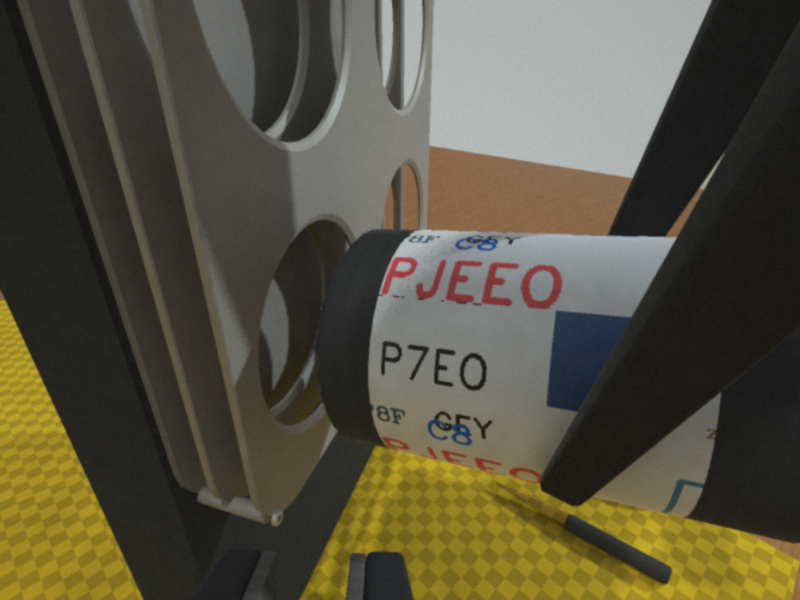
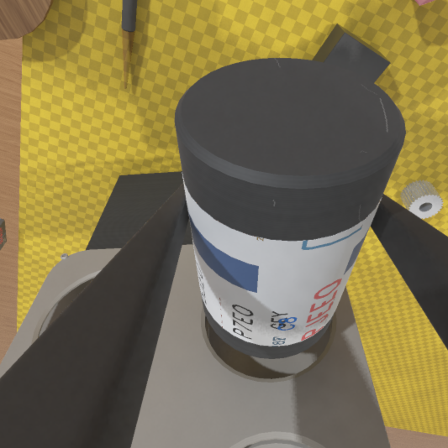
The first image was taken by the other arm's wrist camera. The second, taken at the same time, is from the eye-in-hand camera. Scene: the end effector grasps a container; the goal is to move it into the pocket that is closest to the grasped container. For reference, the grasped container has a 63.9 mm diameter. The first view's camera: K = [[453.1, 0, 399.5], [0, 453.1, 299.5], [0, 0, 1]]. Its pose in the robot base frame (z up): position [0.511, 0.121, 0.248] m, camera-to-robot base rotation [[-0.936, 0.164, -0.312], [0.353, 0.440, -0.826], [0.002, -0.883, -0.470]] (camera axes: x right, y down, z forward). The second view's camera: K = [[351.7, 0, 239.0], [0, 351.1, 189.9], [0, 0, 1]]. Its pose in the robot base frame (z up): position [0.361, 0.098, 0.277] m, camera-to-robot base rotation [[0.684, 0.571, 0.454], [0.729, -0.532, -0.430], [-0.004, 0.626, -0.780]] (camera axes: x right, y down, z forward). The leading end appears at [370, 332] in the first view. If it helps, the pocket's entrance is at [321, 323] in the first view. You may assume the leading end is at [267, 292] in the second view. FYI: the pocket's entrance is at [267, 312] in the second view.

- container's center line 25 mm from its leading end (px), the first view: [447, 342]
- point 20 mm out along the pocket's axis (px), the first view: [380, 333]
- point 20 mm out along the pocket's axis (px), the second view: [266, 288]
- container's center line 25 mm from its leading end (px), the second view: [270, 264]
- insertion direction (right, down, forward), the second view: [0.08, 0.78, 0.62]
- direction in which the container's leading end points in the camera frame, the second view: [0.00, 0.71, 0.70]
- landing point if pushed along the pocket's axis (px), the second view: [268, 312]
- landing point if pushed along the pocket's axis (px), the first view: [320, 324]
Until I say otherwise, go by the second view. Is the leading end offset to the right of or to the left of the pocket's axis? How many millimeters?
1 mm right
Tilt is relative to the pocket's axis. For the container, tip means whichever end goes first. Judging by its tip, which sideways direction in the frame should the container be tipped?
Right
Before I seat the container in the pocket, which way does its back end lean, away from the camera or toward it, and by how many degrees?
Toward the camera, by 6.0 degrees.
